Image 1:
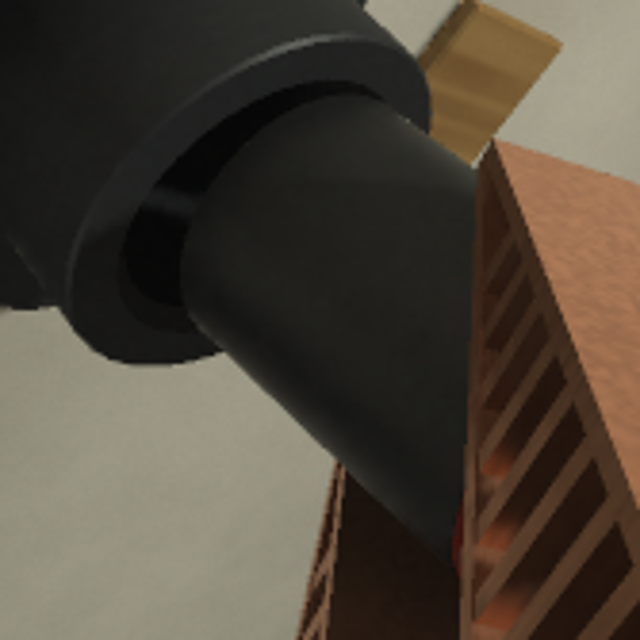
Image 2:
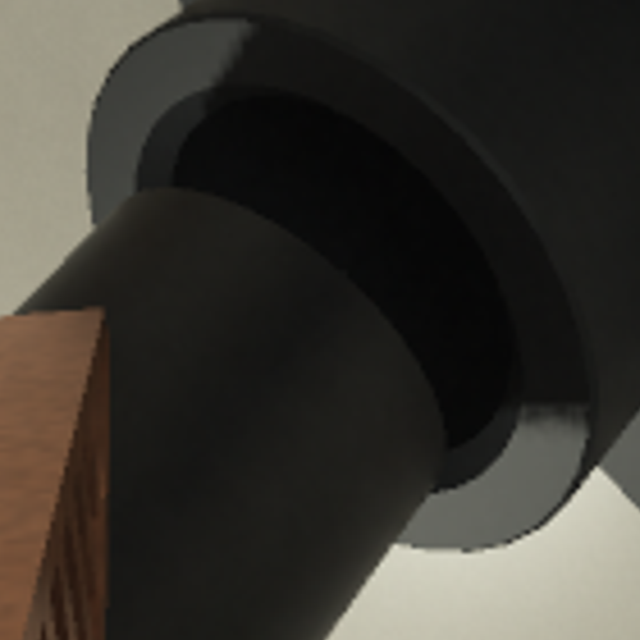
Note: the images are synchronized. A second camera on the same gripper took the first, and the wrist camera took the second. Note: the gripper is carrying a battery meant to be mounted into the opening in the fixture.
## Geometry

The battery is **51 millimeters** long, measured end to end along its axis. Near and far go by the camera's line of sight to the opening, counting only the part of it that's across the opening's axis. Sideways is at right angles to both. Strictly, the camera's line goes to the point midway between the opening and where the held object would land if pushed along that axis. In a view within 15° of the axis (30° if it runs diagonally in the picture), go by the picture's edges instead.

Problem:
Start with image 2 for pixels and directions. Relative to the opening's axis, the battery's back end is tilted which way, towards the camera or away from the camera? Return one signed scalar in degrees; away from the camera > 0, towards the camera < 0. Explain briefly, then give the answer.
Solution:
If it were straight, the battery would be seen about 54° from end-on
It's seen about 62° from end-on
Its back end leans 62 - 54 = 8° away from the camera, so its leading end points towards the camera
Answer: 8

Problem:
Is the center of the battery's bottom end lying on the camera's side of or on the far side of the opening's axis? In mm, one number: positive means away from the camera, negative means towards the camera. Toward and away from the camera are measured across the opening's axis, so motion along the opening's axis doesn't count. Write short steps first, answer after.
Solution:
Image 2: leading end at x=270, y=346, opening at x=314, y=294
Image 1: leading end at x=300, y=220, opening at x=264, y=211
Let g be the gap along the axis, d the offset away from image 2's camera, and s the offset downward in image 2
s ≈ 0.5 mm
In image 2 it looks 4.2 mm out along the axis: 0.79 g + 0.62 d = 4.2
In image 1 it looks 1.9 mm across the axis (right is positive): 0.99 d - 0.13 s = 1.9
Solving: g = 3.8 mm, d = 2.0 mm
Answer: 2.0

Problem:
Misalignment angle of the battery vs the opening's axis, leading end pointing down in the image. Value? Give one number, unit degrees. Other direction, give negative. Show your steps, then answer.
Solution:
Leading end at x=270, y=346
10 mm back along its center line: x=173, y=462
If it were straight, that would be at x=168, y=442
The difference has a component of 18.5 px down in the image
At about 17.27 px/mm, that's 18.5 / 17.27 = 1.1 mm
Its back end leans asin(1.1 / 10) = 6° that way, so its leading end points up in the image
Answer: -6

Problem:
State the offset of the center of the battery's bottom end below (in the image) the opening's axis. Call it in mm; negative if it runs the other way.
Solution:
0.5
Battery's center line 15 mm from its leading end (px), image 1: x=408, y=310
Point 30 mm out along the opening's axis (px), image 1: x=466, y=445
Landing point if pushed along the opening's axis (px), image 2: x=305, y=313
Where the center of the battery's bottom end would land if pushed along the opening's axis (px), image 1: x=277, y=193

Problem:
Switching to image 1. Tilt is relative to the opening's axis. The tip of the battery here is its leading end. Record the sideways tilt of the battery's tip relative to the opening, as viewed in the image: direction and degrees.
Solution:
Left, 7°

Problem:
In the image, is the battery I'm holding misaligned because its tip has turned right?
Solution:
No
